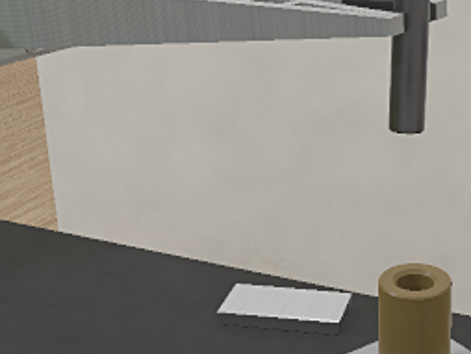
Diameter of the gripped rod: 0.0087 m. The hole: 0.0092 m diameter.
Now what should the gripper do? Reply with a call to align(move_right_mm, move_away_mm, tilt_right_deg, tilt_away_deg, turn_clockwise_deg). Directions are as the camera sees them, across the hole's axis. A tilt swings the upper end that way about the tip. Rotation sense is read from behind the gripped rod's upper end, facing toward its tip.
align(2.3, -11.6, -2, -10, 0)

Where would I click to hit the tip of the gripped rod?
(406, 131)

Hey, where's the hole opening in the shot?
(415, 279)

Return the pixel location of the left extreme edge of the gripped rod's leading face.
(390, 130)

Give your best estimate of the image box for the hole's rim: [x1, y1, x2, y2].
[395, 270, 434, 288]

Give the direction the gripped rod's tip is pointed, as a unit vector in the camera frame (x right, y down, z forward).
[-0.04, 0.98, 0.17]

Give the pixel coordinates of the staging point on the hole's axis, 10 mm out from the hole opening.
(415, 241)

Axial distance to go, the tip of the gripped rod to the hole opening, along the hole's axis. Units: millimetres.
34 mm

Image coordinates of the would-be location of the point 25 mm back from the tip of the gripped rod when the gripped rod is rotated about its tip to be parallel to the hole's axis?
(406, 28)

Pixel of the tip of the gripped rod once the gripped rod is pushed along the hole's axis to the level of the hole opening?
(405, 257)
